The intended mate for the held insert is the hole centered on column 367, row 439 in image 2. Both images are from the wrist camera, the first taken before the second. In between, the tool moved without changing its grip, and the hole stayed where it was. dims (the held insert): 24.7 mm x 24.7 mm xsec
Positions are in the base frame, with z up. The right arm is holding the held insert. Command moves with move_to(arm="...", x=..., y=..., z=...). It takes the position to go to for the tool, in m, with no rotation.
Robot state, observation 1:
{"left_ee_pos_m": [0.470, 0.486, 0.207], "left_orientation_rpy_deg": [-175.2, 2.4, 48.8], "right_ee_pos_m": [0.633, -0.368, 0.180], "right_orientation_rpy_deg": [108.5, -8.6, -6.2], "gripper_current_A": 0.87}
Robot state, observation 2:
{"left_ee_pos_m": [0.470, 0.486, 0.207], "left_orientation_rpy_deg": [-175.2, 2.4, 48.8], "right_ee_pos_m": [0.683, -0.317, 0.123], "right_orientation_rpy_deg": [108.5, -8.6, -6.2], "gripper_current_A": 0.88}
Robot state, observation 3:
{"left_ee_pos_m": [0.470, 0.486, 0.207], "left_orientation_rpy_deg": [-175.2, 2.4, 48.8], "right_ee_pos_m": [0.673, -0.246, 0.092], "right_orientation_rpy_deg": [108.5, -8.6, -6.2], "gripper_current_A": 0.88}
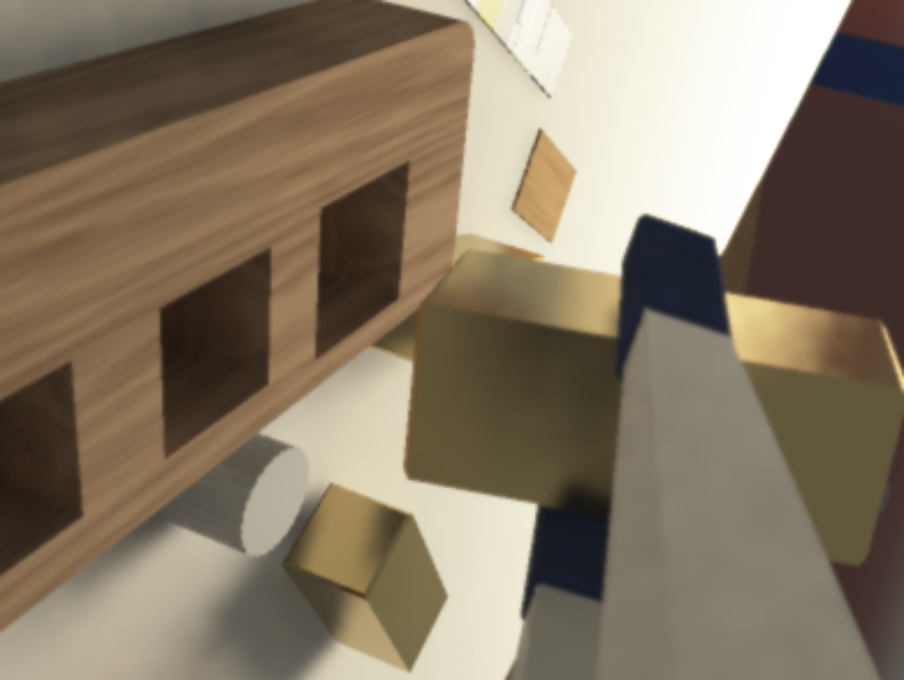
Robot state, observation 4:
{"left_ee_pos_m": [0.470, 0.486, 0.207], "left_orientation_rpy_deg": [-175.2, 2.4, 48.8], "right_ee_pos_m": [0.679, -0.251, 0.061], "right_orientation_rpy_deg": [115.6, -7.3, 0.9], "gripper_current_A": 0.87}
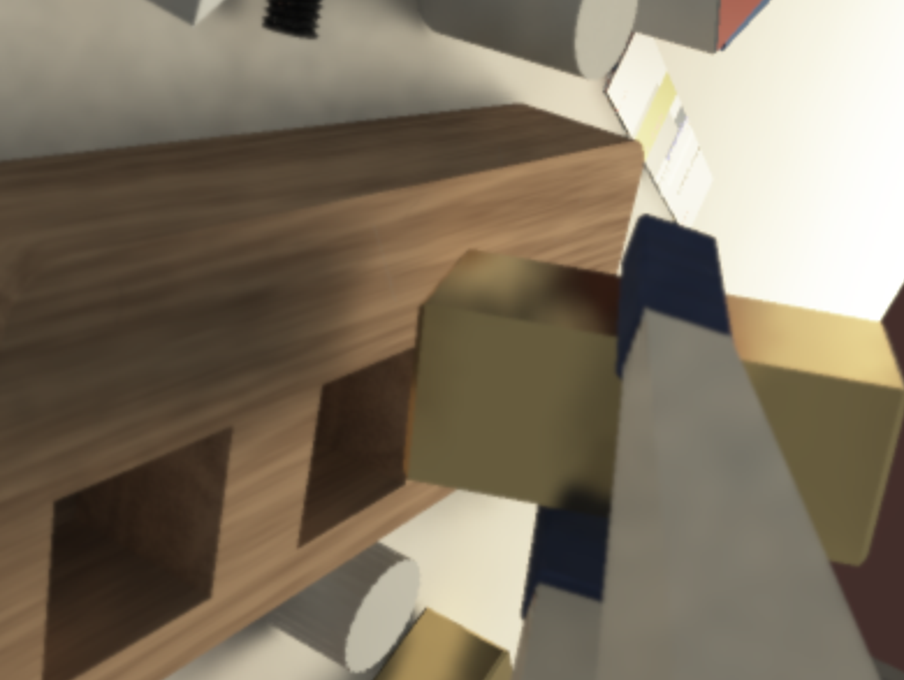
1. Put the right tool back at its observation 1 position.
move_to(arm="right", x=0.633, y=-0.368, z=0.180)
